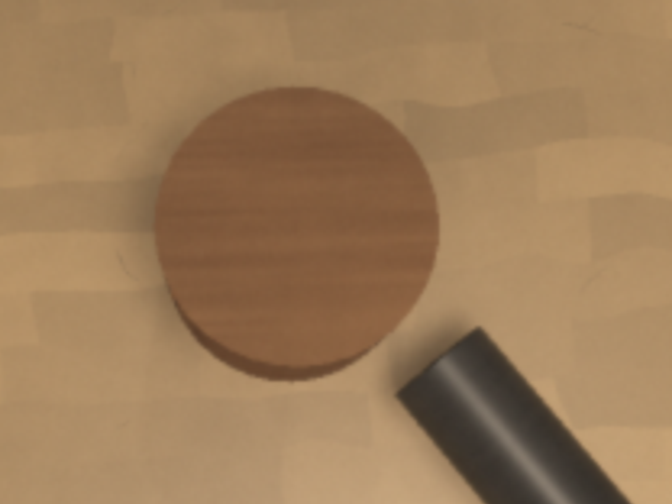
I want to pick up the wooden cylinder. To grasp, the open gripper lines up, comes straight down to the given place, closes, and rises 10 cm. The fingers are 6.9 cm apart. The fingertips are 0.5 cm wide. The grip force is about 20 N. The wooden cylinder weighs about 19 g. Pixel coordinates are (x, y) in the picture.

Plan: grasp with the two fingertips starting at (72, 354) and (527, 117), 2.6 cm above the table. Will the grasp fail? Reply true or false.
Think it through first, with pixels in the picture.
Way in: clear.
The fingers overlap it by 0.3 cm from their tips.
Width at the pads: 3.6 cm
Once gripped, the pads press on it head-on.
Weight: about 19 g
Center of mass: (291, 243), 0.1 cm horizontally from the middle of where it's gripped
The pads can hold that.
Answer: false
